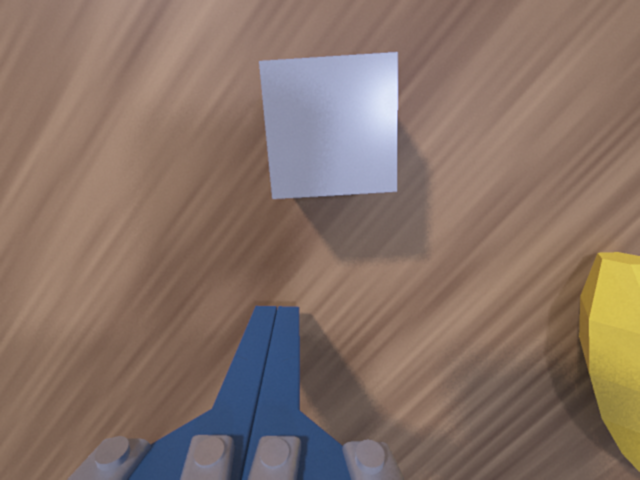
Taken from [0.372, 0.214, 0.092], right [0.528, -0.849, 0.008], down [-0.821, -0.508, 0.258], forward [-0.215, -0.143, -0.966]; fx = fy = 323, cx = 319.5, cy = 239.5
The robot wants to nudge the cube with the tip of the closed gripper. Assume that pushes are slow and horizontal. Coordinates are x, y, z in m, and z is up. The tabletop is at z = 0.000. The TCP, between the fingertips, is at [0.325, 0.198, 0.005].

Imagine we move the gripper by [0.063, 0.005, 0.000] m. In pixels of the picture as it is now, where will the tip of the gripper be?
[382, 121]

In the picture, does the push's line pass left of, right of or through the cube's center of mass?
Right of it

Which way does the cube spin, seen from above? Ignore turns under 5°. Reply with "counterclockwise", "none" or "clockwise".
counterclockwise

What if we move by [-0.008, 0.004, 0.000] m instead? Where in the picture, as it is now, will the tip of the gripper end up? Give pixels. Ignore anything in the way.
[253, 333]
